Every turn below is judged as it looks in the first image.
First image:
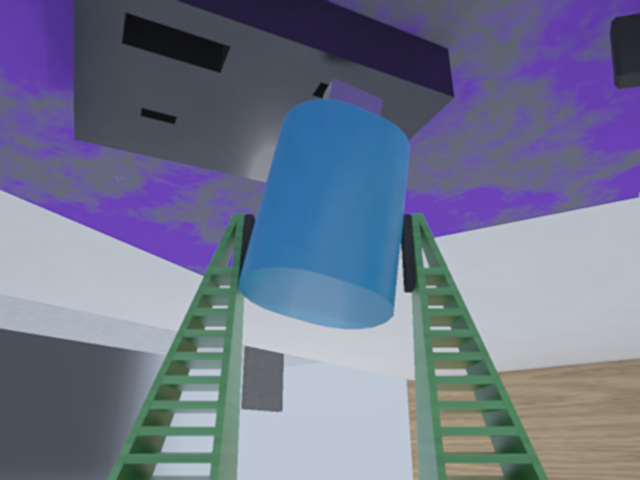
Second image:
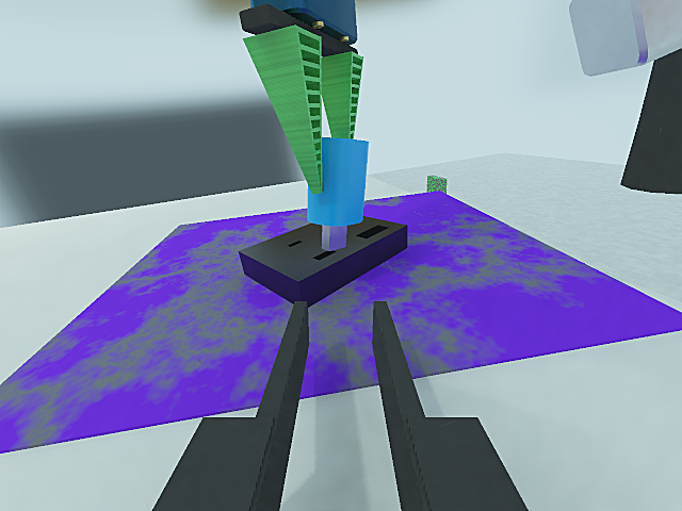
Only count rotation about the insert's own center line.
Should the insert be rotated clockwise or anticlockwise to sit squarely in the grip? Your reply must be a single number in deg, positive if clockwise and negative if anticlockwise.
-22
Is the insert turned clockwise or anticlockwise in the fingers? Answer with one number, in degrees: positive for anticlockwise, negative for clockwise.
-22
